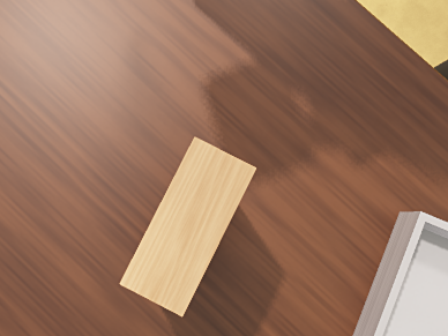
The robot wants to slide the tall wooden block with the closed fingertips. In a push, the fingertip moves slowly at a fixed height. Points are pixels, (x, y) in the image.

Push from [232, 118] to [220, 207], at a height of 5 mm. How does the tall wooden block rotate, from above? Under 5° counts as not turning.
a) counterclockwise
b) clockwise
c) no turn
b
